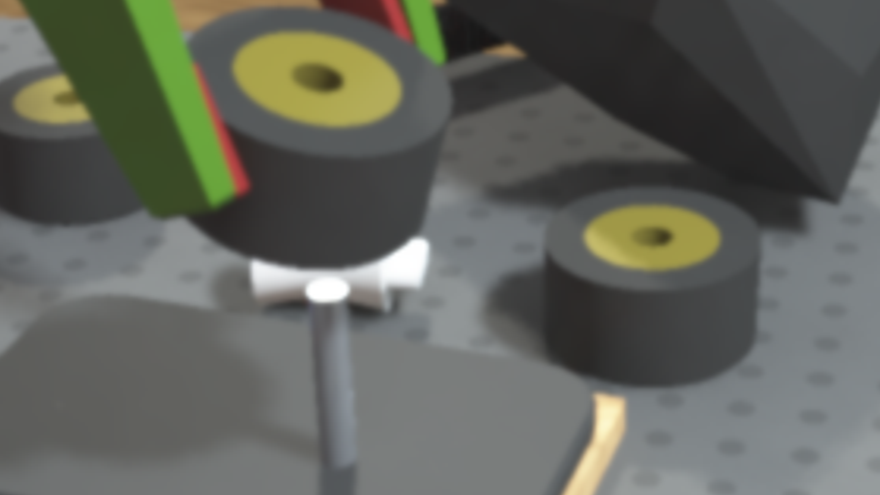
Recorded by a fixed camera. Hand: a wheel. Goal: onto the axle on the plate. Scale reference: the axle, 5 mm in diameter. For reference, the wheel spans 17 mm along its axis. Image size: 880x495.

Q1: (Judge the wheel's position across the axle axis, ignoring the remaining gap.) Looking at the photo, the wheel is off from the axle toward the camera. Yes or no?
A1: No

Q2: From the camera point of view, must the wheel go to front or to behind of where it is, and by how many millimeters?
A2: To front, 2 mm

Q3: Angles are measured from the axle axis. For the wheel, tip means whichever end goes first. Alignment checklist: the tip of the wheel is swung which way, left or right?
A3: left

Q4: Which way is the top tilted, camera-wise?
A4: Toward the camera.

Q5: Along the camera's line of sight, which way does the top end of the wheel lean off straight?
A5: Toward the camera

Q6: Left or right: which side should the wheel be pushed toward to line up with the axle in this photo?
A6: right

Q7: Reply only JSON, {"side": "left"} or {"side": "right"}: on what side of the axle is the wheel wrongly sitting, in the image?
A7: {"side": "left"}
